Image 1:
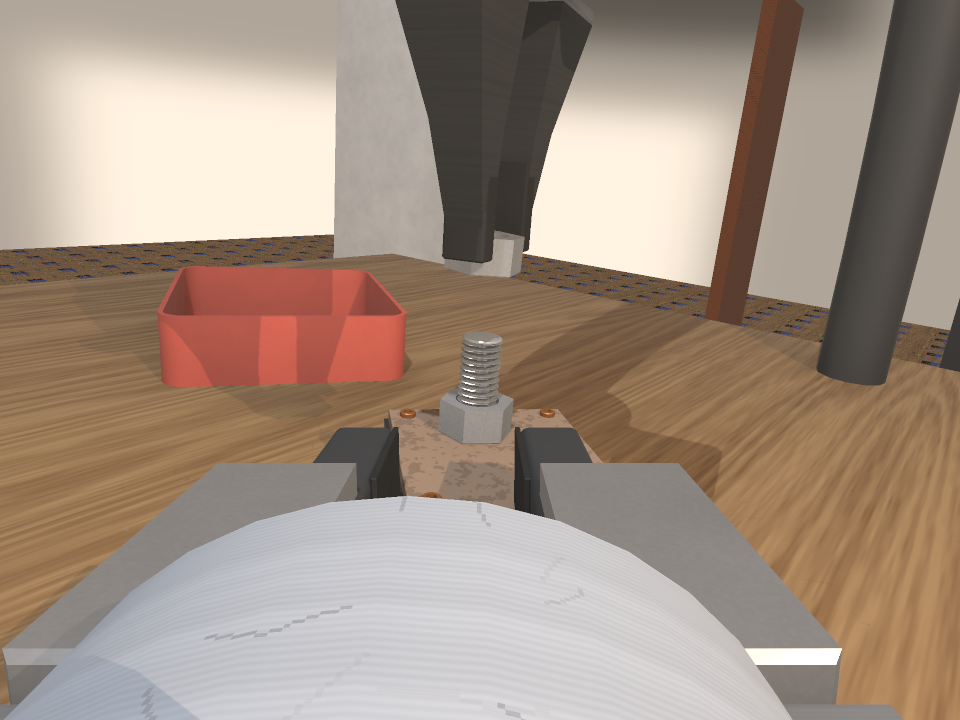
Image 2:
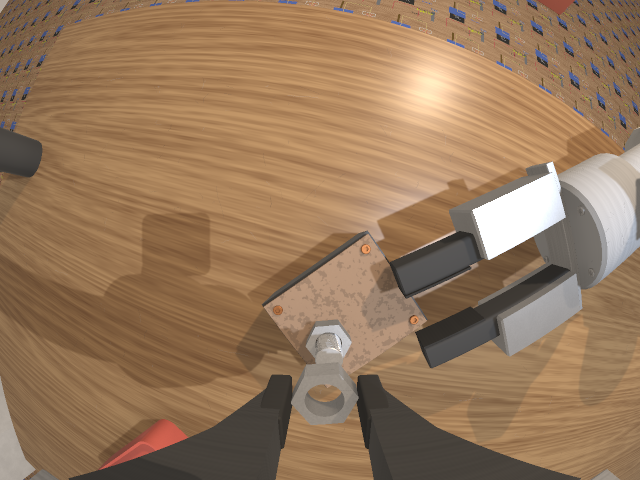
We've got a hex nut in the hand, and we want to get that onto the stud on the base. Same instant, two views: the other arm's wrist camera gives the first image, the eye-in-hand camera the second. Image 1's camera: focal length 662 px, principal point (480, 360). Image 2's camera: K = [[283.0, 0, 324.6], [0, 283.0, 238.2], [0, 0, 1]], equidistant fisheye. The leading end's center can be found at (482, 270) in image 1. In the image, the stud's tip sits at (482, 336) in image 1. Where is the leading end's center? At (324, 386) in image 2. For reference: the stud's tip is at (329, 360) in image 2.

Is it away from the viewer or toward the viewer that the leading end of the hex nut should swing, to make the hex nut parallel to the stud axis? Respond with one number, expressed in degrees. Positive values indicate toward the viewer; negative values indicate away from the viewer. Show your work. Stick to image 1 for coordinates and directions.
If it were straight, the hex nut would be seen about 81° from end-on
It's seen about 80° from end-on
Its rear end leans 81 - 80 = 1° toward the viewer, so its leading end points away from the viewer
Answer: 1
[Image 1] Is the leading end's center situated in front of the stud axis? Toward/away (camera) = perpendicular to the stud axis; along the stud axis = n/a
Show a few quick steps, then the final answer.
Image 1: leading end at (482, 270), stud at (482, 336)
Image 2: leading end at (324, 386), stud at (329, 360)
Let g be the gap along the axis, d the offset away from image 1's camera, and s the offset to the right in image 1
s ≈ -1.5 mm
In image 1 it looks 18.7 mm out along the axis: 0.97 g + 0.26 d = 18.7
In image 2 it looks -2.0 mm across the axis (right is positive): -0.94 d - 0.34 s = -2.0
Solving: g = 18.6 mm, d = 2.7 mm
Answer: no
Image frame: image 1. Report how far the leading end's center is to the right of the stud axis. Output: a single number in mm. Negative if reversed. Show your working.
Leading end at (482, 270), stud at (482, 336)
Gap along the axis ≈ 18.6 mm
Pushed straight on, it lands at (477, 333)
Its miss has a component of 5.3 px to the left
Scale that way ≈ 3.46 px/mm
Offset = 5.3 / 3.46 = 1.5 mm
Answer: -1.5
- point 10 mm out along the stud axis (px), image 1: (485, 302)
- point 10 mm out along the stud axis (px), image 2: (329, 370)
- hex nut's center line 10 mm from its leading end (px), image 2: (324, 400)
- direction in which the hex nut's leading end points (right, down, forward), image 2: [0.00, 0.04, 1.00]
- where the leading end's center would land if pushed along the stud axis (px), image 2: (324, 365)
